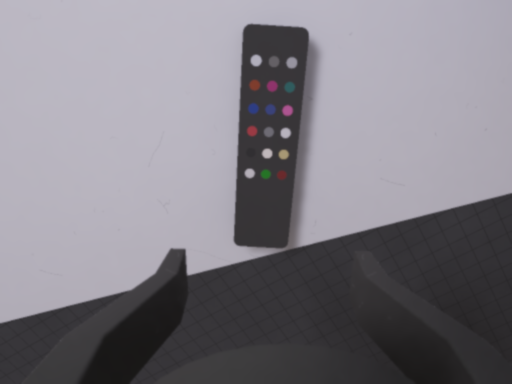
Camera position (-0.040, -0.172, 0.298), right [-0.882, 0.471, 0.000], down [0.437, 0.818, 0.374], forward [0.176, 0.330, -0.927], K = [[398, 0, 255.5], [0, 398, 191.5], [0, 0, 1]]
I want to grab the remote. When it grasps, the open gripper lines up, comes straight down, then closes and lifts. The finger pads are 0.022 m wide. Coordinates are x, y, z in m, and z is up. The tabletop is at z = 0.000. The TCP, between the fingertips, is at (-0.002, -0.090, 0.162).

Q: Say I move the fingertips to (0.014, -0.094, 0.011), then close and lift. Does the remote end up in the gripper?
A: No
